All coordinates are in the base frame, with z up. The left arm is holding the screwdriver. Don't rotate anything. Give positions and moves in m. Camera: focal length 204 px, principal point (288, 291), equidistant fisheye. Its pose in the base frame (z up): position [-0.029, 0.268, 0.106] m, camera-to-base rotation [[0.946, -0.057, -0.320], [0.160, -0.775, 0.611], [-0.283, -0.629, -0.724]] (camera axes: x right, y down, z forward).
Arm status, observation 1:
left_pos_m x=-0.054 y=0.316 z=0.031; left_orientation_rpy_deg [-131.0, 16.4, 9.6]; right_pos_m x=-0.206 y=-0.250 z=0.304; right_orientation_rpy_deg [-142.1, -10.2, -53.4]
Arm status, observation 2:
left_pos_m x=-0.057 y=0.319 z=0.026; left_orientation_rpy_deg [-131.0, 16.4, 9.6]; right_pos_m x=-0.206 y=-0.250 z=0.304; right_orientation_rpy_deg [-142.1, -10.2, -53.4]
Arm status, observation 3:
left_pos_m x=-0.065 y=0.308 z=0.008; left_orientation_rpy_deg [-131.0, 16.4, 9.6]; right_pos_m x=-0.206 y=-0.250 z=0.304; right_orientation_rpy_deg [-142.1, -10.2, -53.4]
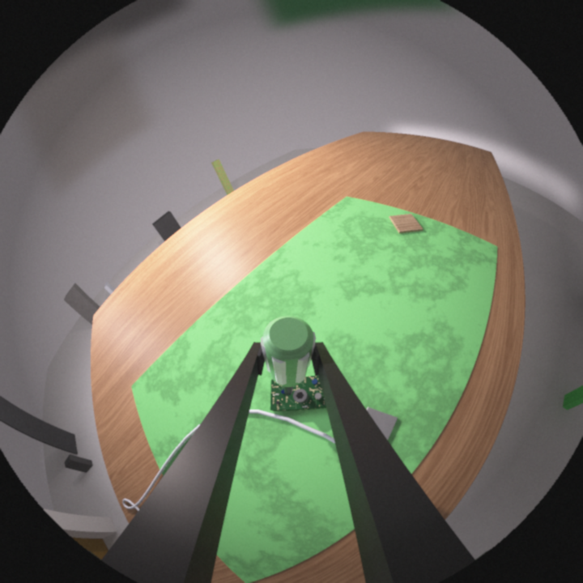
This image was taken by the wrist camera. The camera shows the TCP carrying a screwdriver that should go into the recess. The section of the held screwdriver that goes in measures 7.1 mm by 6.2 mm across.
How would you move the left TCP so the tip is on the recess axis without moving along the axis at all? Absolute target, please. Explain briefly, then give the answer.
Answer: Now at x=-0.065 y=0.308 z=0.008
Move by x=0.008 y=0.000 z=0.000
x: -0.065 + 0.008 = -0.057
y: 0.308 + 0.000 = 0.308
z: 0.008 + 0.000 = 0.008
Answer: x=-0.057 y=0.308 z=0.008
